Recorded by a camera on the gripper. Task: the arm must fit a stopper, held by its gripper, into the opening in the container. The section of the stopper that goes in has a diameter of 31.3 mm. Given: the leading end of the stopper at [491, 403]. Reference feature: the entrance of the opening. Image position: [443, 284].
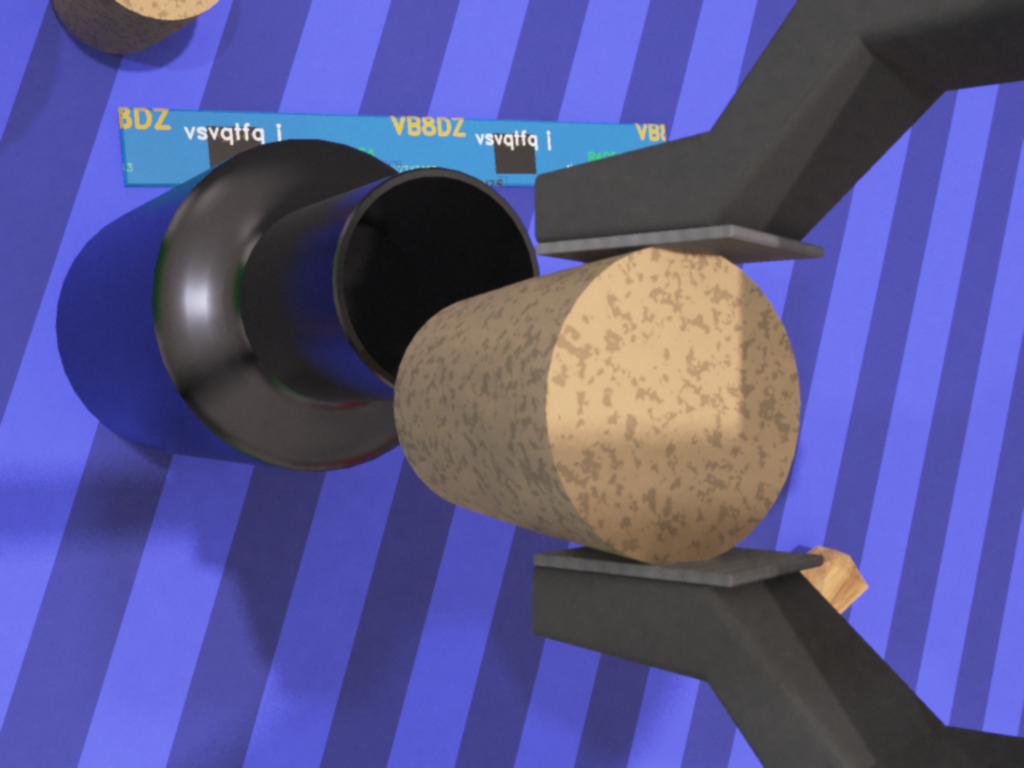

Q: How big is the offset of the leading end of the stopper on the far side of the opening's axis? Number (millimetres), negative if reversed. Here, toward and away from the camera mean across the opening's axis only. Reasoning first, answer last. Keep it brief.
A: Leading end at [491, 403], opening at [443, 284]
Gap along the axis ≈ 20.8 mm
Pushed straight in, it lands at [419, 403]
Its miss has a component of 33.5 px closer to the camera
Scale that way ≈ 6.08 px/mm
Offset = 33.5 / 6.08 = 5.5 mm
Answer: -5.5
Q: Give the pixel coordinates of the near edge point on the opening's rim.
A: [343, 289]
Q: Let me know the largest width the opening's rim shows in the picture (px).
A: 216
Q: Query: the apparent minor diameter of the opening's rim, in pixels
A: 190
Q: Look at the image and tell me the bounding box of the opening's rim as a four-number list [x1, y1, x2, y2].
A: [343, 177, 534, 391]
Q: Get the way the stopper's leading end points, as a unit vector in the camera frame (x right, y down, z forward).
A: [-0.51, 0.01, 0.86]
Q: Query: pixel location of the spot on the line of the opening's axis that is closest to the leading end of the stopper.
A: [516, 271]
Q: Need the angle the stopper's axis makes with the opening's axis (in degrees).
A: 0
